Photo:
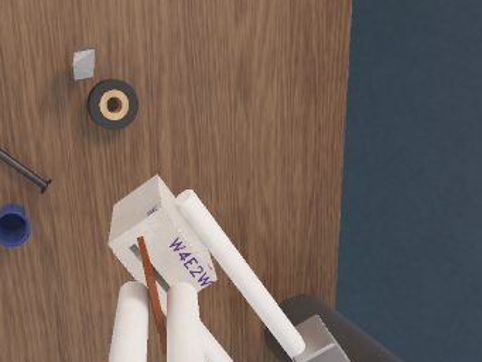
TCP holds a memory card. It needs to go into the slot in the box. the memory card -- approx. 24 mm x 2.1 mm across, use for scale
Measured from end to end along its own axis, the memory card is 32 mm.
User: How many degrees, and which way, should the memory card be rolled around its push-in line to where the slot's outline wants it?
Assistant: 26° counterclockwise.
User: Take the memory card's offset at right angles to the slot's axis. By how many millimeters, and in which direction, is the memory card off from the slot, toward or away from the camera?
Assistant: 5 mm toward the camera
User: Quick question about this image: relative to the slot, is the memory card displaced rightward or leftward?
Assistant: It's displaced leftward.
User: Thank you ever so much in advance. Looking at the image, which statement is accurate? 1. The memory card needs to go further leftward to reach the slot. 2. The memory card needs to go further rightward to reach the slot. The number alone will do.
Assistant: 2
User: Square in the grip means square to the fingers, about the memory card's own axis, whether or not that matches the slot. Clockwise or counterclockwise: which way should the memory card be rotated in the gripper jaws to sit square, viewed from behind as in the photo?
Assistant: Clockwise
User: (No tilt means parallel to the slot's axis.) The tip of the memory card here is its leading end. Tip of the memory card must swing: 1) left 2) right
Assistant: 2
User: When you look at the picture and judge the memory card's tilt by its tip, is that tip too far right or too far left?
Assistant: The tip is too far left.
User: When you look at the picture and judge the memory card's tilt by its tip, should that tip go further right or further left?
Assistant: The tip should go further right.
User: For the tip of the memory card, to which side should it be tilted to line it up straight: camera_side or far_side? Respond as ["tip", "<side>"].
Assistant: ["tip", "camera_side"]
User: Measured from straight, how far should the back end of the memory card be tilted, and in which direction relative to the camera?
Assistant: 4°, away from the camera
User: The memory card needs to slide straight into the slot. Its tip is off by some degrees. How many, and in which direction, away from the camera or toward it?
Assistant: 4 degrees, away from the camera.
